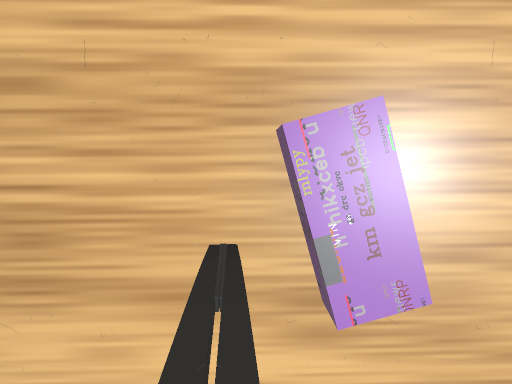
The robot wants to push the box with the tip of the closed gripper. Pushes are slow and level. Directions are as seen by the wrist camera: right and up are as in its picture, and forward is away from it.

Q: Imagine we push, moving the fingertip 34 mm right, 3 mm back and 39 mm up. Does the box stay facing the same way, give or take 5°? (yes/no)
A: no
